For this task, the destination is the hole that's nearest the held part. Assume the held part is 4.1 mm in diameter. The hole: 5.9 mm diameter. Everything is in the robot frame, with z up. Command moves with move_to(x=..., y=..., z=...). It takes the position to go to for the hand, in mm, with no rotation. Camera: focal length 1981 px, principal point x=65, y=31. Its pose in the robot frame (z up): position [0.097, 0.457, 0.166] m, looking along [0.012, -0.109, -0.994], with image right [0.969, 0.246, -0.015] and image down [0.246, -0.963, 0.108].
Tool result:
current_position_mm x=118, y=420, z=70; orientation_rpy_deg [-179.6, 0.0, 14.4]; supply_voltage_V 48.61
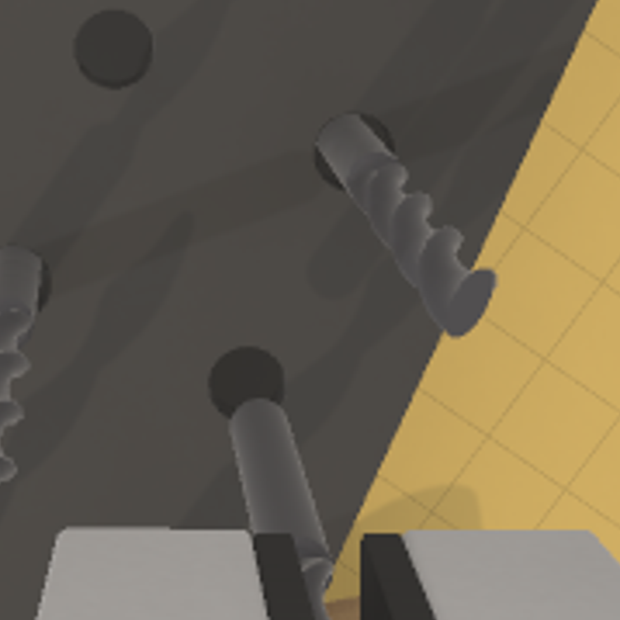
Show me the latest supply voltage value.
48.61 V

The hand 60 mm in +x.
move_to(x=178, y=420, z=70)
